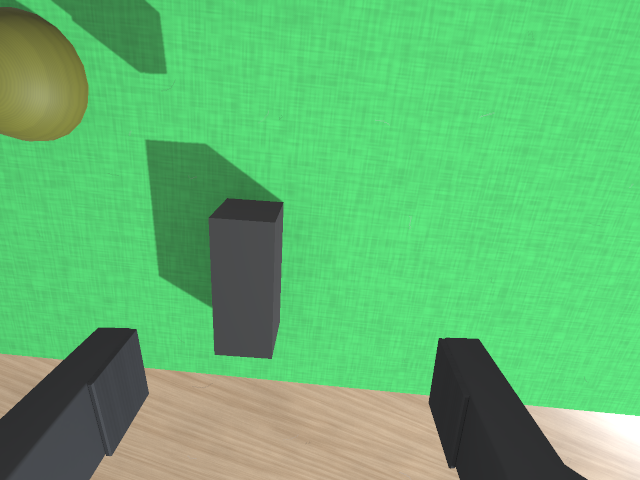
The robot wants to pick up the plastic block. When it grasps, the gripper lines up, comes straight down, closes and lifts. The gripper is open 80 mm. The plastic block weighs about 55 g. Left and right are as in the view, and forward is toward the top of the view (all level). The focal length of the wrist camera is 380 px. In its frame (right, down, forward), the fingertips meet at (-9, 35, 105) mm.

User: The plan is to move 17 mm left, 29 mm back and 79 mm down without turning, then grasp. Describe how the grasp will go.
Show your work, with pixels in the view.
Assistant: Open fingertips: (191, 304) and (351, 309)
Their height above the table: 18 mm
Way in: clear.
The fingers overlap it by 13 mm from their tips.
Width at the pads: 29 mm
Once gripped, the pads press on it head-on.
Weight: about 55 g
Center of mass: (249, 277), 14 mm horizontally from the middle of where it's gripped
The pads can hold that.
Answer: It's held firmly, and lifts cleanly.

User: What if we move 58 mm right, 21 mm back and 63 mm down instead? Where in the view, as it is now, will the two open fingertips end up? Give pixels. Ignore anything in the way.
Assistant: (342, 308) and (522, 313)

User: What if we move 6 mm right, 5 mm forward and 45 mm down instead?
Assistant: (211, 274) and (421, 280)

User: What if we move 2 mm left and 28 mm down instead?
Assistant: (174, 308) and (406, 315)
